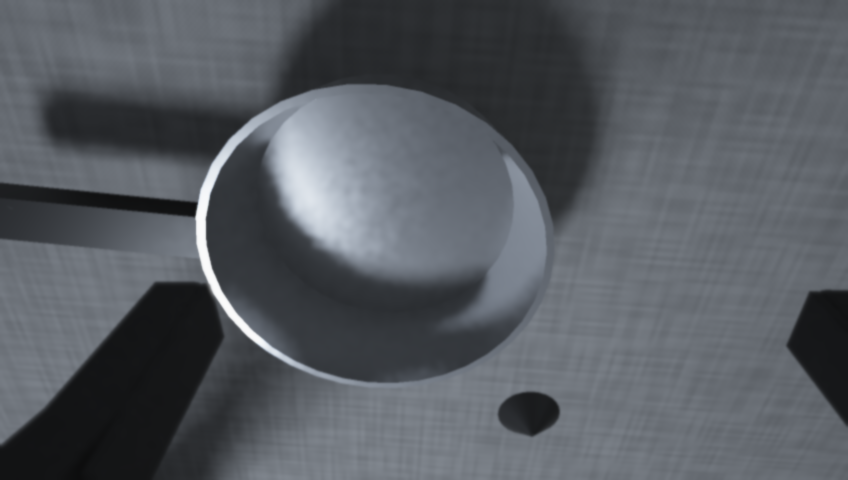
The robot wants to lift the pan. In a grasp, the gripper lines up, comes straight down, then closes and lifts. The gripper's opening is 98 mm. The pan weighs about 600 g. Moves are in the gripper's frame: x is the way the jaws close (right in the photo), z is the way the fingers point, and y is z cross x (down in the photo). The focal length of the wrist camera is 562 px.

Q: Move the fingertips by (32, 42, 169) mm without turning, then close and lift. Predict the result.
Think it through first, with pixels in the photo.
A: Open fingertips: (430, 154) and (642, 155)
Their height above the table: 17 mm
Way in: clear.
The fingers overlap it by 34 mm from their tips.
Width at the pads: 17 mm
Once gripped, the pads press on it about 35° from head-on.
Weight: about 600 g
Center of mass: (369, 223), 80 mm horizontally from the middle of where it's gripped
That's more twist than the pads can resist.
Answer: It swings in the fingers, since they grip too far from its center of mass.
